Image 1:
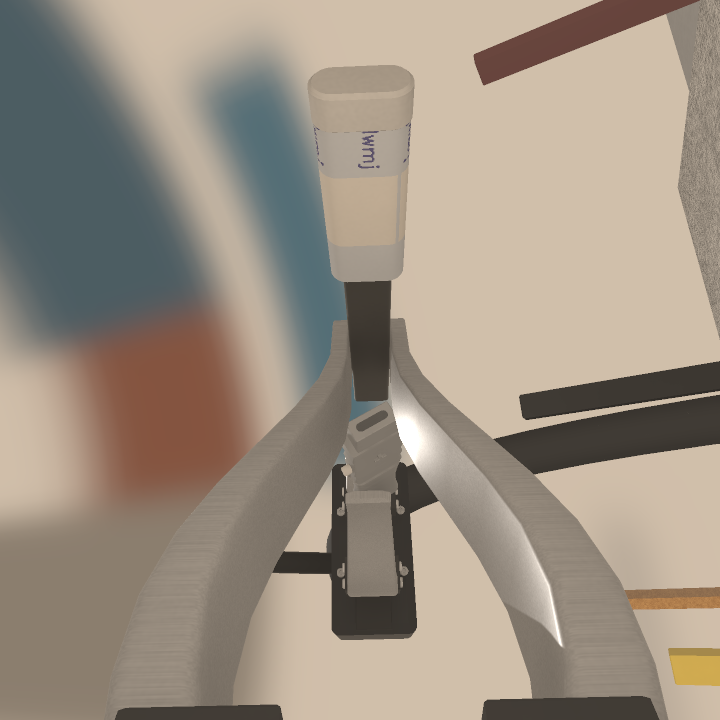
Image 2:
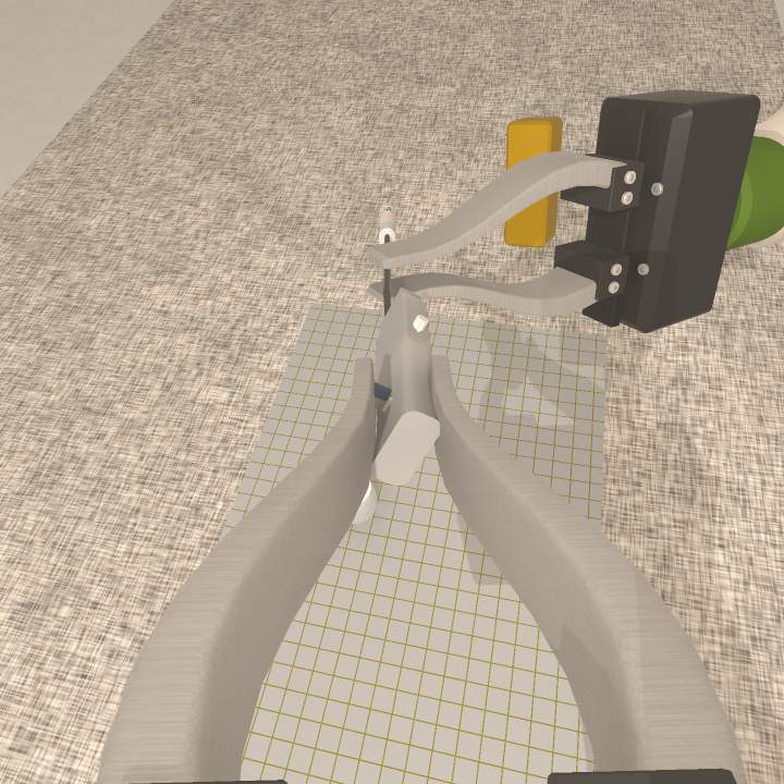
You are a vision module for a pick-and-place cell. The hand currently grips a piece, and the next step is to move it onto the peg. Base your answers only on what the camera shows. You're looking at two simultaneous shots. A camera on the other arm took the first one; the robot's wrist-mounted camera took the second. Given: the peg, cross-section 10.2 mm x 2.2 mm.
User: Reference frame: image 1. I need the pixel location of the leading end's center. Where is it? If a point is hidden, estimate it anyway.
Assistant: [372, 420]
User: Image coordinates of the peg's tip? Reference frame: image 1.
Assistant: [371, 397]
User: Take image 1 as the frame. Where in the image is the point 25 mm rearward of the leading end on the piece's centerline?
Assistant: [373, 449]
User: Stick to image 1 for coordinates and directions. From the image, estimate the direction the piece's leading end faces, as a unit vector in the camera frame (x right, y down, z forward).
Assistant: [-0.04, -0.49, -0.87]
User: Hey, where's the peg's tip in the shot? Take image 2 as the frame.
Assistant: [387, 302]
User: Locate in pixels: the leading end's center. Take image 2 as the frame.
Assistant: [400, 311]
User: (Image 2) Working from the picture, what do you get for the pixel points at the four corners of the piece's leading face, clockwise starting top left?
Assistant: [401, 286], [421, 296], [399, 335], [379, 326]
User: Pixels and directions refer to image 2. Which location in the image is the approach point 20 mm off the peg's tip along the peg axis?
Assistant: [386, 328]
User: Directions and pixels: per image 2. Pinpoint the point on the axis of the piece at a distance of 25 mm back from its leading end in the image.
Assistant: [401, 346]
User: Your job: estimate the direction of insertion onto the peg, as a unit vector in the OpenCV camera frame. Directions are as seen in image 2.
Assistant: [0.00, -0.51, 0.86]
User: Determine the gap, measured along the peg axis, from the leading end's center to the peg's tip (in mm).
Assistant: 7.7
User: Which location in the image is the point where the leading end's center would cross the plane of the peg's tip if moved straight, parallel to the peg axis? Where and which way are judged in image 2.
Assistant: [399, 302]
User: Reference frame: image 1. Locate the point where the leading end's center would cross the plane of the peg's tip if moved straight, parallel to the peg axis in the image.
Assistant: [371, 410]
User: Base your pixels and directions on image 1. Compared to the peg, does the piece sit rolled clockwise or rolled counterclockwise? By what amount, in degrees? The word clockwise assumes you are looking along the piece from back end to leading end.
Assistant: 29° clockwise
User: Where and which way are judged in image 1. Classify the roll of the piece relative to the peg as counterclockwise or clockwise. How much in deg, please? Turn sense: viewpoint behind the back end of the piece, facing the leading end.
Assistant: 29° clockwise
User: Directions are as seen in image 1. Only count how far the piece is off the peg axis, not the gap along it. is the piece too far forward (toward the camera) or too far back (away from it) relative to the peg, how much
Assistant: too far forward, 4.2 mm
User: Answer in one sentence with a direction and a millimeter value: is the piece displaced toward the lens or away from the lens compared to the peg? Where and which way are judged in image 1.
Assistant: It is displaced 4.2 mm toward the lens.
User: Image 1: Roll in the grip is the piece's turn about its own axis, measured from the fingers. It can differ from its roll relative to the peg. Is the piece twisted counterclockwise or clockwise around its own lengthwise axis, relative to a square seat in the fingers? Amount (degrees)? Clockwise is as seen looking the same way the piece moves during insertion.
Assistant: 29° clockwise
